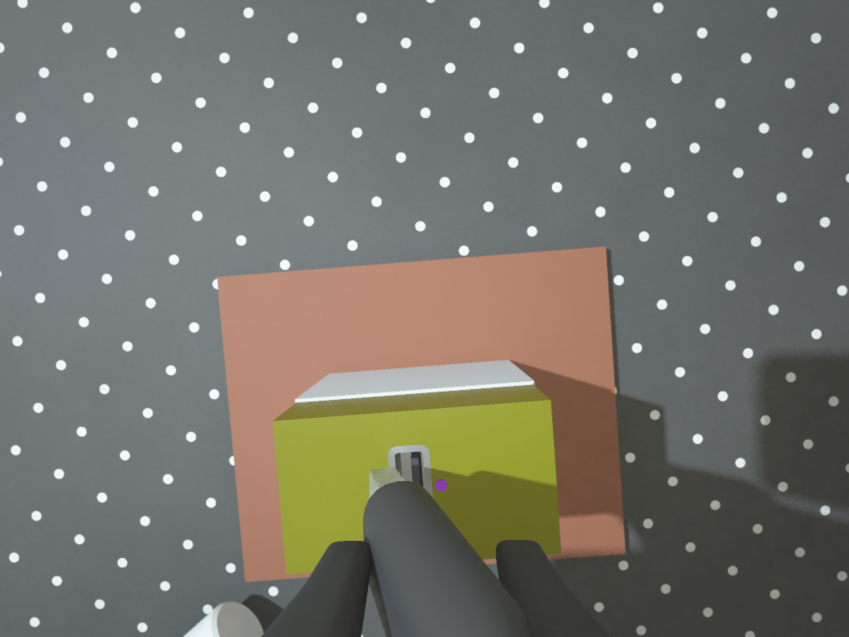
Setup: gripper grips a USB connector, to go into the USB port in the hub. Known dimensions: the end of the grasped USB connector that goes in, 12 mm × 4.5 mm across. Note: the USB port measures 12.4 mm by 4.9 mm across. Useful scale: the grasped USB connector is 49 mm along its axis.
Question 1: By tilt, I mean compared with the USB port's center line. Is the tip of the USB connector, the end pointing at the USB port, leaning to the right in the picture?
No
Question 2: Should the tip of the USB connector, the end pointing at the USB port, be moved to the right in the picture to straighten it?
Yes
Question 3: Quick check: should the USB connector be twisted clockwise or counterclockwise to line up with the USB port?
counterclockwise
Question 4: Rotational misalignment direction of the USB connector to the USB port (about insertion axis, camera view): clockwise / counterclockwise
clockwise
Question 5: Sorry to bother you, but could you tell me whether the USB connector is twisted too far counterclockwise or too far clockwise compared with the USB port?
Clockwise
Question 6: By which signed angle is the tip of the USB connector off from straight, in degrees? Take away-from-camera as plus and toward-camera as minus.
+4°
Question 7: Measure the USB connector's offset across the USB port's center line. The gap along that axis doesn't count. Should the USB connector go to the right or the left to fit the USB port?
It should go to the right.
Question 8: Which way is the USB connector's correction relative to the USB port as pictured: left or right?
Right
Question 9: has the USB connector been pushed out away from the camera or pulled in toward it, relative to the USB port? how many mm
pushed out away from the camera, 1.7 mm
